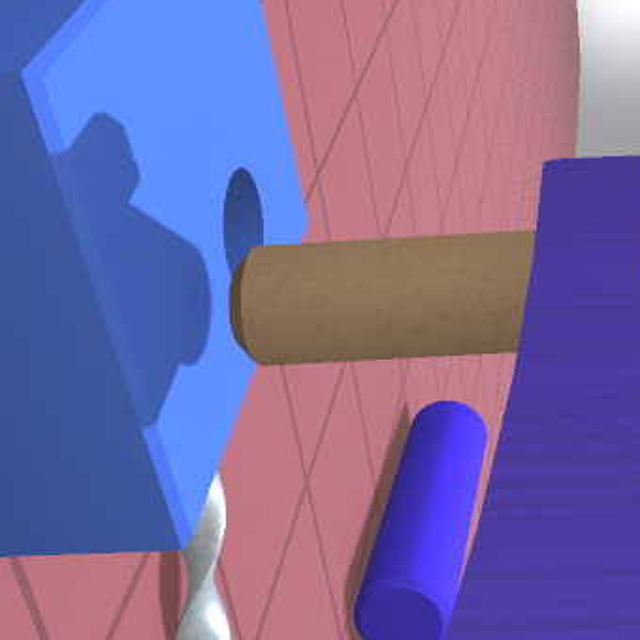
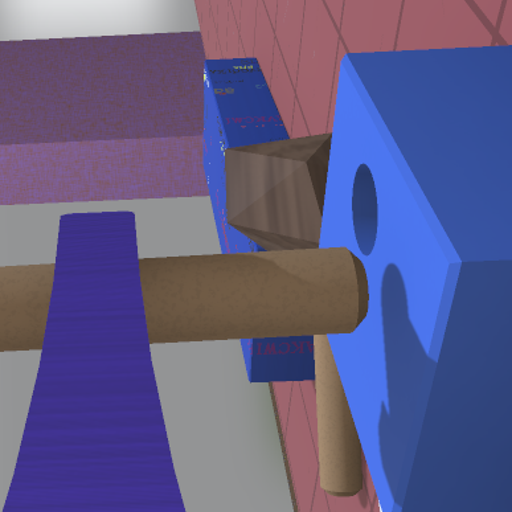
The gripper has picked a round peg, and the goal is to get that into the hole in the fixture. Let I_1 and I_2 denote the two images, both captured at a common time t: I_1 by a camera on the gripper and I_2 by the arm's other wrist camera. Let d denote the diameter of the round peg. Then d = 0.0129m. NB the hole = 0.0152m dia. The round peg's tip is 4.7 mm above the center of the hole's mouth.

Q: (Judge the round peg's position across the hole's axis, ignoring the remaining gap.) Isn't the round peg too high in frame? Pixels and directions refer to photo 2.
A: No
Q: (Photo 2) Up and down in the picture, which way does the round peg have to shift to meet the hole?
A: Up
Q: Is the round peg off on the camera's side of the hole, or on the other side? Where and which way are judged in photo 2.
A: the camera's side
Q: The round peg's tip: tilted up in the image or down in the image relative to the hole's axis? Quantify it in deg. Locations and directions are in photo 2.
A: 0.8° up
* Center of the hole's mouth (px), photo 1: (244, 230)
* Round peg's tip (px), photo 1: (242, 306)
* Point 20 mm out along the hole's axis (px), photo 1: (409, 223)
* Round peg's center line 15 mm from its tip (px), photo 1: (380, 298)
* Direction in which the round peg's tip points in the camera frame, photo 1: [-1.00, 0.06, 0.04]
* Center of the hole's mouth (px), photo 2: (364, 209)
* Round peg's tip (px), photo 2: (360, 289)
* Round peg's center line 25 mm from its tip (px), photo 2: (192, 298)
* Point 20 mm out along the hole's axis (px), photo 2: (242, 215)
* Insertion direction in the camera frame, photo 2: [1.00, -0.04, -0.03]
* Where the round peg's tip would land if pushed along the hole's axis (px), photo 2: (392, 287)
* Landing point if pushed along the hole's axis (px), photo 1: (199, 308)
